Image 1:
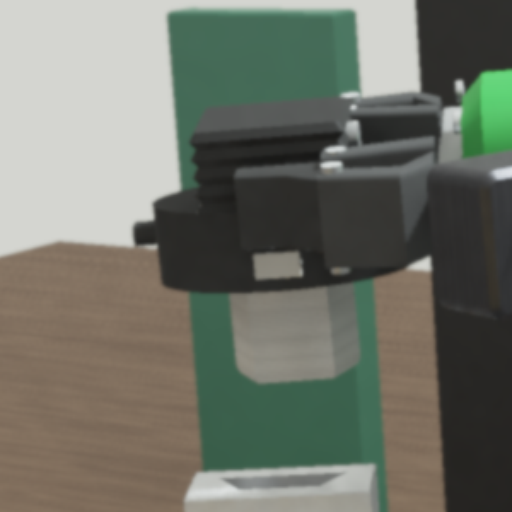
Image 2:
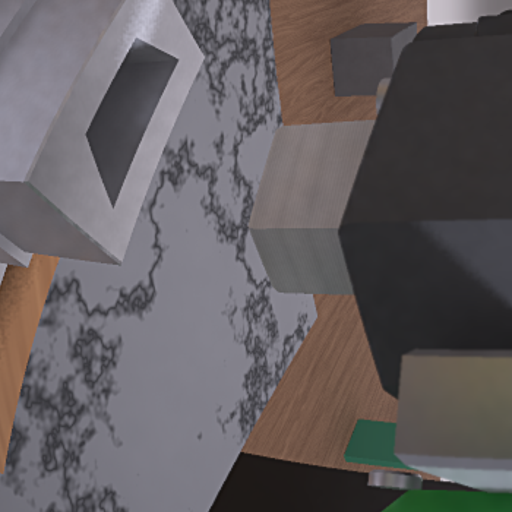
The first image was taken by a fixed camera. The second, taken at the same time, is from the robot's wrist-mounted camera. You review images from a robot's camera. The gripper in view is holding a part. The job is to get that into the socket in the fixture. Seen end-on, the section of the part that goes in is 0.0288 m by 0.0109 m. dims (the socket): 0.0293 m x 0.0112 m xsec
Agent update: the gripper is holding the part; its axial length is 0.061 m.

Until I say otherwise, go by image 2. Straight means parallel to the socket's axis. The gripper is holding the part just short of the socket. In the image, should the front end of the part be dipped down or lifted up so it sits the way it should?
up
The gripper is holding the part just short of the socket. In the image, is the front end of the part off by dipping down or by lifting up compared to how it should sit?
down
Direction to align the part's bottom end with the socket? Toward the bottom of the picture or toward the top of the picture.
up
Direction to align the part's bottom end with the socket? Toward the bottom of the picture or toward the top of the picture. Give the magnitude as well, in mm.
up, 13.3 mm
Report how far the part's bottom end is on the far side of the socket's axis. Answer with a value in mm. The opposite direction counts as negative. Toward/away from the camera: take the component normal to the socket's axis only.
12.7
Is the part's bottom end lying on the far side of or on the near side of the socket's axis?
far side
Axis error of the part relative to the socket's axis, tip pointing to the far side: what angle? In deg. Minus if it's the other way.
2
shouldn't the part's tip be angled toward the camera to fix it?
yes
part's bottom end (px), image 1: (297, 374)
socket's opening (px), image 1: (281, 481)
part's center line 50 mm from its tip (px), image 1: (275, 161)
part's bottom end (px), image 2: (276, 193)
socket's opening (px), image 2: (129, 106)
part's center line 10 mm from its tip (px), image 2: (332, 192)
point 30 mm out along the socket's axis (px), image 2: (296, 101)
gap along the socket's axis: 20.6 mm
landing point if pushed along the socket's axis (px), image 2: (174, 190)
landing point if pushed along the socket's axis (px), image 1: (303, 460)
